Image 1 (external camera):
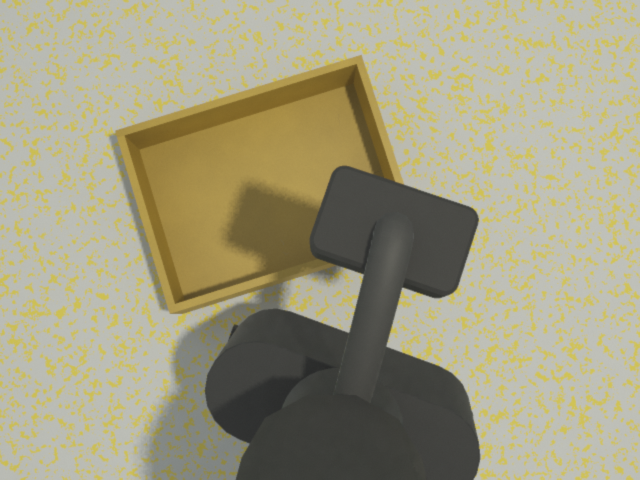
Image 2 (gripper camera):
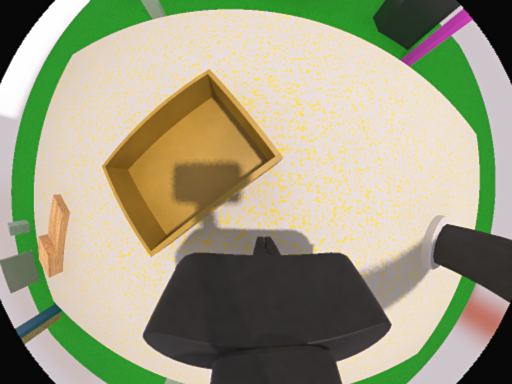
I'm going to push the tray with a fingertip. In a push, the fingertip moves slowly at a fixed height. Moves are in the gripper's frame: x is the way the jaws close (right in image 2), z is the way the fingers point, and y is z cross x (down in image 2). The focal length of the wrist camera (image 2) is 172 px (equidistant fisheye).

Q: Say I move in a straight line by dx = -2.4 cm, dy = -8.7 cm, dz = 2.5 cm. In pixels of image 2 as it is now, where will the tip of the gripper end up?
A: (238, 137)

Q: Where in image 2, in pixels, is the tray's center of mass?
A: (184, 163)

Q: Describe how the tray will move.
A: It slides, and turns counterclockwise by about 30° (seen from above).

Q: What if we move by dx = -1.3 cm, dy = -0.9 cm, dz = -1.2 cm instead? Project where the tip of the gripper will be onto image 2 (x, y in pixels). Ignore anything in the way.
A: (249, 237)

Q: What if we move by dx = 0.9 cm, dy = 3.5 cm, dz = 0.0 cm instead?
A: (271, 267)

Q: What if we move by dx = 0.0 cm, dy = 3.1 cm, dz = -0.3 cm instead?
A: (262, 267)
